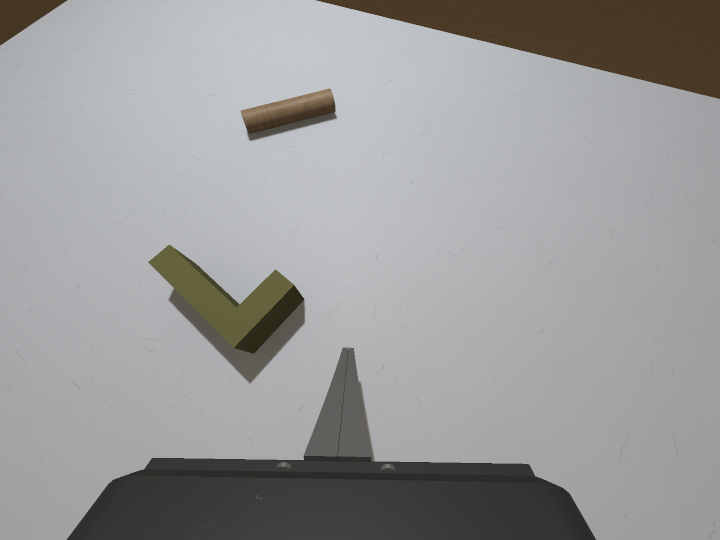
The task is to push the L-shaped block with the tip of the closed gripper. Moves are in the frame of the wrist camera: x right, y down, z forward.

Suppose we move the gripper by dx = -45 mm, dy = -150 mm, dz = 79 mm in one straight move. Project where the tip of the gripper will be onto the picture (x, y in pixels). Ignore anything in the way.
[298, 147]

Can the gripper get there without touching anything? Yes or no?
Yes

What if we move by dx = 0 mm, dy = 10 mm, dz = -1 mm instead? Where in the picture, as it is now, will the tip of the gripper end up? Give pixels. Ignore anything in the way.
[348, 373]

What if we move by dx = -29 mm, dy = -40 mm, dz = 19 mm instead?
[303, 283]

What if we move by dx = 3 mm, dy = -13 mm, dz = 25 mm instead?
[354, 323]

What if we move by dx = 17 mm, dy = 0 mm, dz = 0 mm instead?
[378, 355]
